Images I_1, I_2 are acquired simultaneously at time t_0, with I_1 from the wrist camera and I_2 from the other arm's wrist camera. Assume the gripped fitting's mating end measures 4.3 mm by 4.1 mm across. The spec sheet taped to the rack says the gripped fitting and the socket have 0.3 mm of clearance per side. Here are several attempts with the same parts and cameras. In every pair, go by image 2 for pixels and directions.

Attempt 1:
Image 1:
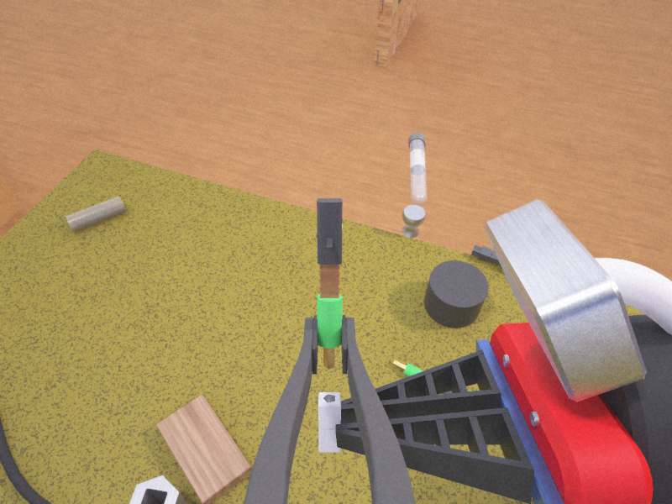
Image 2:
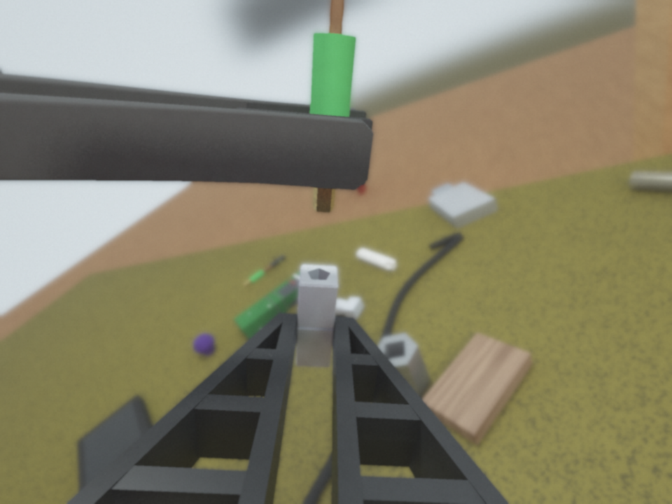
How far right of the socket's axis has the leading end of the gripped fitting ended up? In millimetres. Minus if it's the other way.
0.0
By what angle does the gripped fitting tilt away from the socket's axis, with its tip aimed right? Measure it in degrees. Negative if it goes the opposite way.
0
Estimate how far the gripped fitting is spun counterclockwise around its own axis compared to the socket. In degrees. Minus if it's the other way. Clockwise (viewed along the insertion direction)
0
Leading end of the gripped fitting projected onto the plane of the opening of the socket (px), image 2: (318, 274)

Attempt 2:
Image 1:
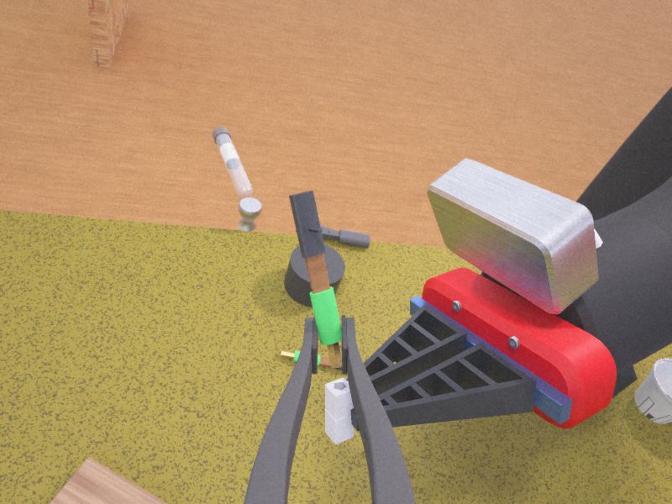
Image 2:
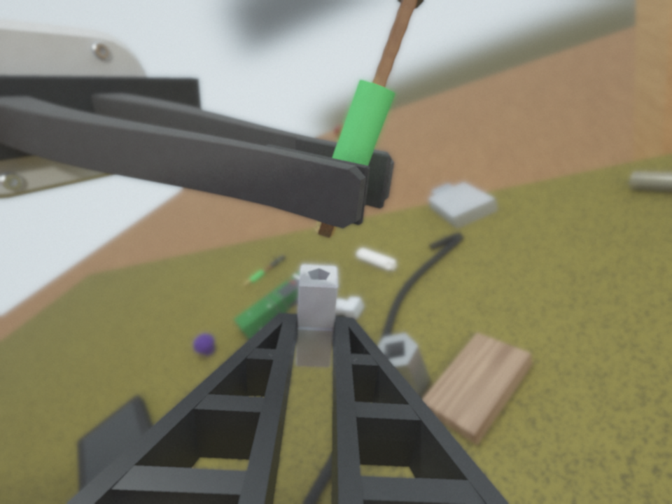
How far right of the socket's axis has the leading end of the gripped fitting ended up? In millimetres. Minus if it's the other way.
0.4
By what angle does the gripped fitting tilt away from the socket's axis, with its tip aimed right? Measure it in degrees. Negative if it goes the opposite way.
-15
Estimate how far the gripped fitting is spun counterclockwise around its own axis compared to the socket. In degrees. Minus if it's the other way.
-2
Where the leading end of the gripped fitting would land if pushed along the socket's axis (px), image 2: (321, 272)

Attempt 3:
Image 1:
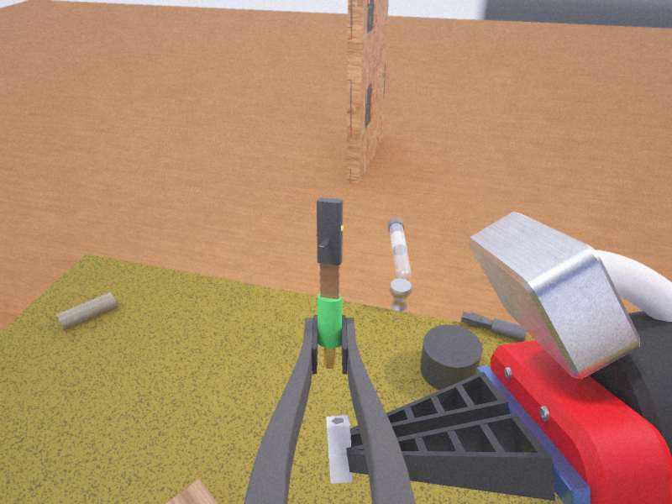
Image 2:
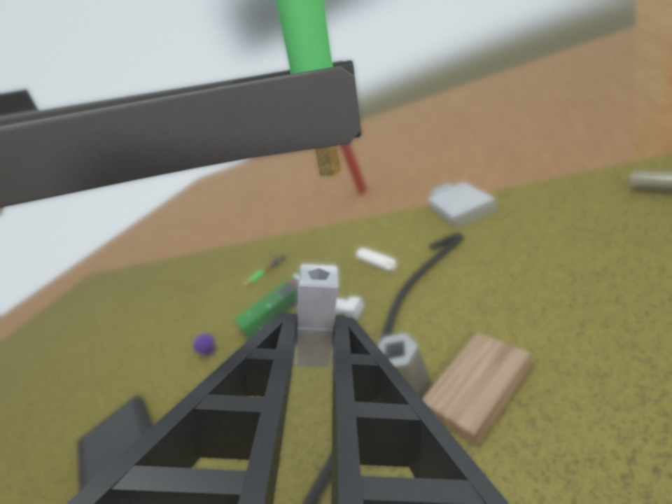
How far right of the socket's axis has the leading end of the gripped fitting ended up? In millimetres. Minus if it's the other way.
0.7
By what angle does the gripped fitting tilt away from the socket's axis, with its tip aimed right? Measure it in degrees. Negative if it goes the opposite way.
13
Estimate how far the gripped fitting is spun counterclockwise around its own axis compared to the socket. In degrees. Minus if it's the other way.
-19
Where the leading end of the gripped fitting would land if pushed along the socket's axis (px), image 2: (322, 270)

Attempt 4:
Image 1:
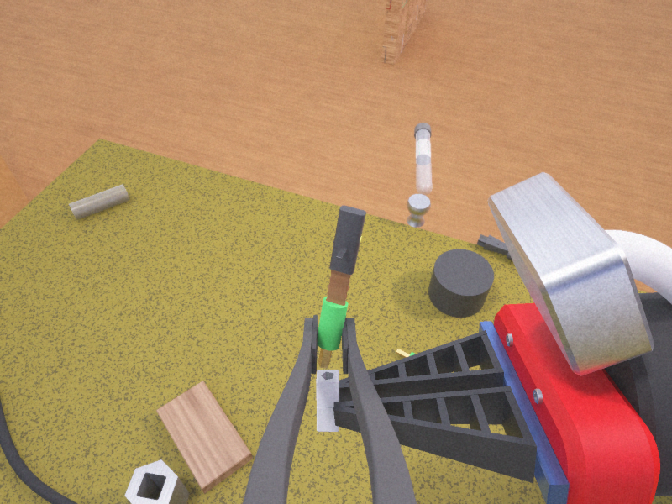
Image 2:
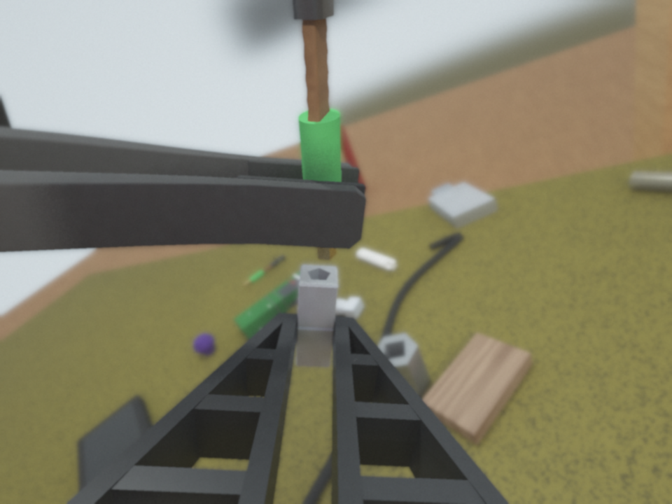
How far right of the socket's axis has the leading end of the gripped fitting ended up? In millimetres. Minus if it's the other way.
1.2
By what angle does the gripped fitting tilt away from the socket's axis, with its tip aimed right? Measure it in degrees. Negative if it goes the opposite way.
6
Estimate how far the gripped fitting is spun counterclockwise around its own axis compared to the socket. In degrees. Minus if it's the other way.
-15
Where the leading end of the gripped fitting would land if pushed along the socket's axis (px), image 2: (324, 270)
